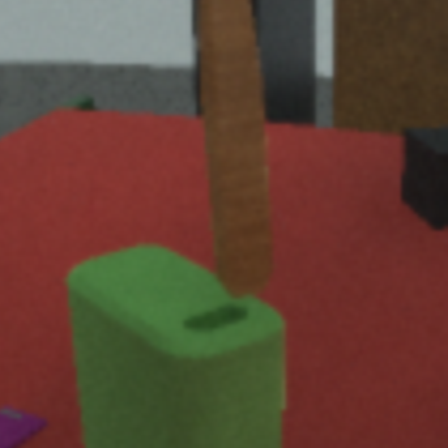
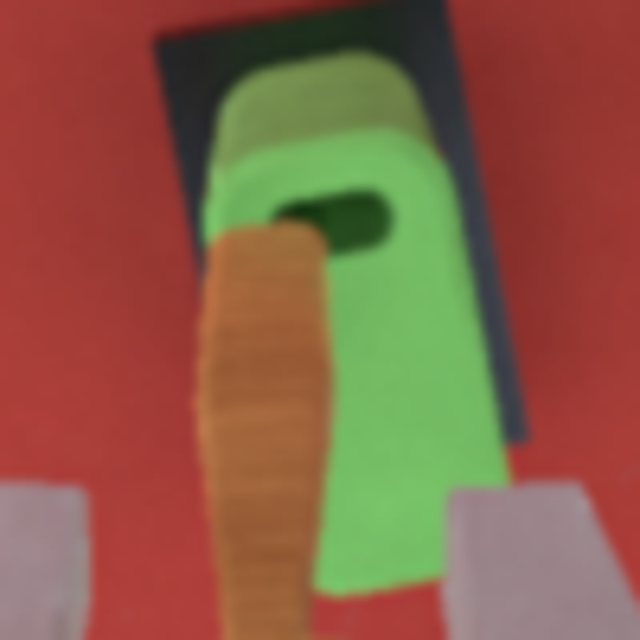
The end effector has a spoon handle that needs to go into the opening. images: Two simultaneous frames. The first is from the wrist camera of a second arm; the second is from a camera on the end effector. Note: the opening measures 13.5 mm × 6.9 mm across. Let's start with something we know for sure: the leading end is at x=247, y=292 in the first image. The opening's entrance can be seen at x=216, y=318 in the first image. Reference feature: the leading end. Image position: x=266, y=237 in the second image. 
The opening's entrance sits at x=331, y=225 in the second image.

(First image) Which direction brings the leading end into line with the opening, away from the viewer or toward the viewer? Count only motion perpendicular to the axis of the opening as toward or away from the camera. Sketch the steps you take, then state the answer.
The first image: leading end at x=247, y=292, opening at x=216, y=318
The second image: leading end at x=266, y=237, opening at x=331, y=225
Let g be the gap along the axis, d the offset away from the first image's camera, and s the offset to the right in the first image
s ≈ 5.9 mm
In the first image it looks 4.7 mm out along the axis: 0.89 g + 0.45 d - 0.01 s = 4.7
In the second image it looks 0.5 mm out along the axis: 0.22 g + 0.84 d - 0.5 s = 0.5
Solving: g = 3.8 mm, d = 3.1 mm
=> toward
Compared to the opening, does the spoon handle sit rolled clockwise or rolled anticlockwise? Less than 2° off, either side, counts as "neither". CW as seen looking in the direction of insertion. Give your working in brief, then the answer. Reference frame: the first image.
Across its leading end, its midline runs from x=230, y=296 to x=263, y=288
Matched to the opening, that would run from x=231, y=297 to x=261, y=288
So it's rolled about 7° clockwise
=> clockwise
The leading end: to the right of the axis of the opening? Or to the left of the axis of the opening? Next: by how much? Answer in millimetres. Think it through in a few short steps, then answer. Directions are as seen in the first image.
Leading end at x=247, y=292, opening at x=216, y=318
Gap along the axis ≈ 3.7 mm
Pushed straight in, it lands at x=247, y=310
Its miss has a component of 31.1 px to the right
Scale that way ≈ 5.26 px/mm
Offset = 31.1 / 5.26 = 5.9 mm
=> right, 5.9 mm
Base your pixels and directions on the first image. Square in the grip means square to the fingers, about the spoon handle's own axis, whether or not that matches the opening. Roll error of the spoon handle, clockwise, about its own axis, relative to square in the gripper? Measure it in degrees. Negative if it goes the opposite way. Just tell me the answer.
-5
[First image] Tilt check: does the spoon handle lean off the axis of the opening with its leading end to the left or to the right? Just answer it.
right
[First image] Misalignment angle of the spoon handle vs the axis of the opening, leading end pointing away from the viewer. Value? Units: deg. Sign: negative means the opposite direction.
-6
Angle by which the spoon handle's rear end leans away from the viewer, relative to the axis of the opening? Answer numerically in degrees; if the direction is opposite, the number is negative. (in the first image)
+6
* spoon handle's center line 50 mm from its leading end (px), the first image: x=226, y=28
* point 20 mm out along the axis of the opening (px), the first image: x=213, y=219
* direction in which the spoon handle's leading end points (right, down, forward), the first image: [0.08, 0.90, 0.43]
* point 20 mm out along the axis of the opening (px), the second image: x=336, y=271
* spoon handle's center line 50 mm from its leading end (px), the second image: x=266, y=447
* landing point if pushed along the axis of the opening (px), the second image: x=267, y=229
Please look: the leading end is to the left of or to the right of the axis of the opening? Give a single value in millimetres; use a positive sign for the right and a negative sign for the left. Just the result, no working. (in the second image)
-6.7
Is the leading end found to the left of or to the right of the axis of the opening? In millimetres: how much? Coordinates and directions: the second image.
left, 6.7 mm
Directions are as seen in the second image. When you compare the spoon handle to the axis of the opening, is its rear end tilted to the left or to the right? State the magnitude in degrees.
0°
